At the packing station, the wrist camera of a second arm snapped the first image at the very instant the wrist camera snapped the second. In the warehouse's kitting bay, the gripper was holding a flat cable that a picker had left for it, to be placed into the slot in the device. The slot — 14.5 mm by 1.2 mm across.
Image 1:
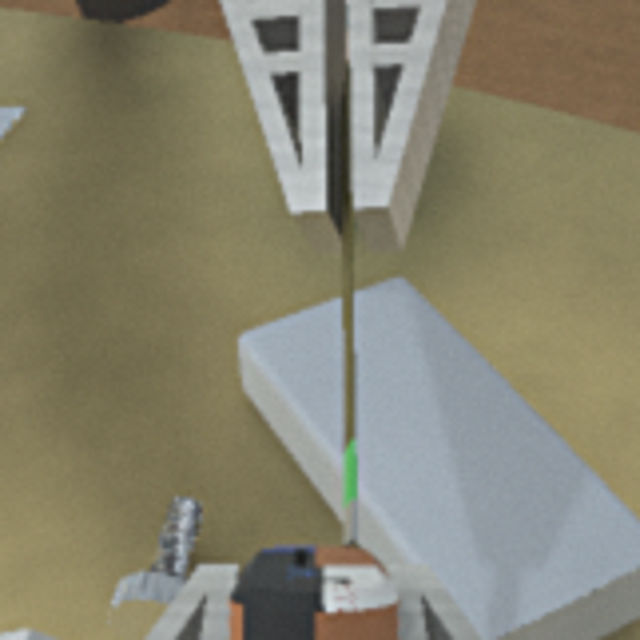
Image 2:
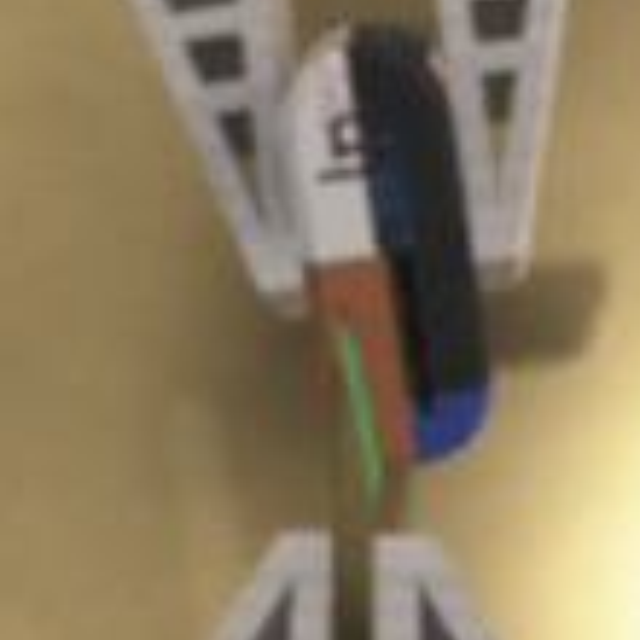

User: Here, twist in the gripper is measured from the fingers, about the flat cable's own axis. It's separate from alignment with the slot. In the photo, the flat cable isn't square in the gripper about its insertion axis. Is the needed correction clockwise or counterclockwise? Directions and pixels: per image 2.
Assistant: Clockwise
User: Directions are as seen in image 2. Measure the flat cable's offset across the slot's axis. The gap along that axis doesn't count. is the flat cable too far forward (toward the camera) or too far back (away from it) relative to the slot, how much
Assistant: too far back, 3.3 mm
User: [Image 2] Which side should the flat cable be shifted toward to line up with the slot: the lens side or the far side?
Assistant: the lens side
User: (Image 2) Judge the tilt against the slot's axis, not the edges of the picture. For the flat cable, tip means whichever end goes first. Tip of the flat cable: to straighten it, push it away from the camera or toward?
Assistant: Away
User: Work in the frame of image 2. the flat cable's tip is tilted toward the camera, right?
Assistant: yes
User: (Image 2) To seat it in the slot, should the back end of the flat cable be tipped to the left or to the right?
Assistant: left
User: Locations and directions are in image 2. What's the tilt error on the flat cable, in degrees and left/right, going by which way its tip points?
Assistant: 2.3° left
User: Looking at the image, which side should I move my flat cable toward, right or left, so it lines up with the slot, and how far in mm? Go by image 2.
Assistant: Right, 4.5 mm
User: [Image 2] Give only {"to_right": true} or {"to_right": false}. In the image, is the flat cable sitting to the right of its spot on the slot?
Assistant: {"to_right": false}
